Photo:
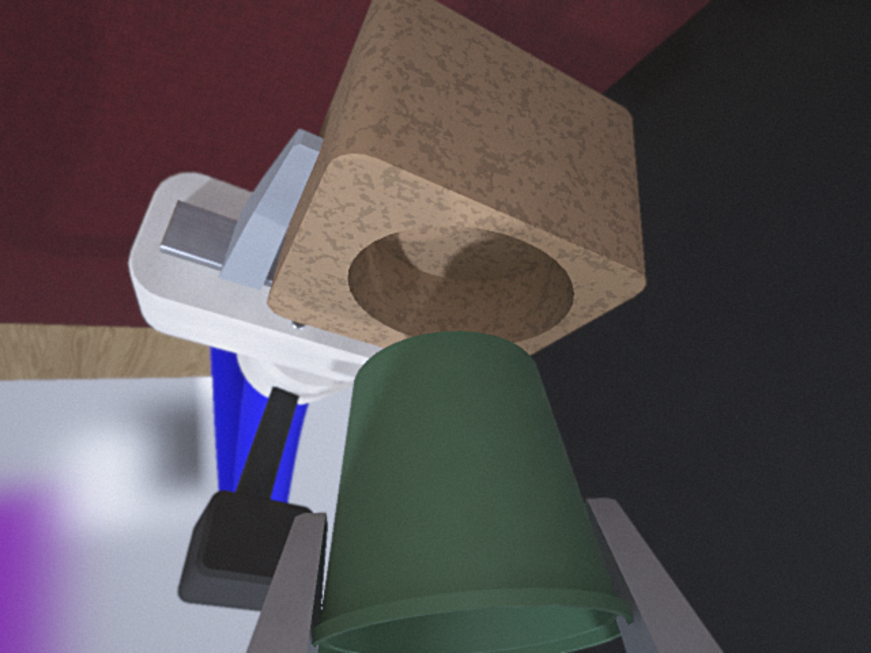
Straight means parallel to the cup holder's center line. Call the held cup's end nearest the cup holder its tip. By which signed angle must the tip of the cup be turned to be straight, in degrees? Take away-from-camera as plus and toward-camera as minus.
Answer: -11.9°
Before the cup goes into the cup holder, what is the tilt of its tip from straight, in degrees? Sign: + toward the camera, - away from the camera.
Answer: -11.9°
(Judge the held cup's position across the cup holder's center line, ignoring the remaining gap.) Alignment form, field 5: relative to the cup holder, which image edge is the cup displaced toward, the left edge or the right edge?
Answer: Left edge
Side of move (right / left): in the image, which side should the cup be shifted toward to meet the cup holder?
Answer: Right
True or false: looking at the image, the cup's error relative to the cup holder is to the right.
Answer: False
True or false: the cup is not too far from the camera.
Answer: False
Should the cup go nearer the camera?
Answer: Yes
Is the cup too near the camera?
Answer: No
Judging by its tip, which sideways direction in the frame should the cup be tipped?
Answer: Right
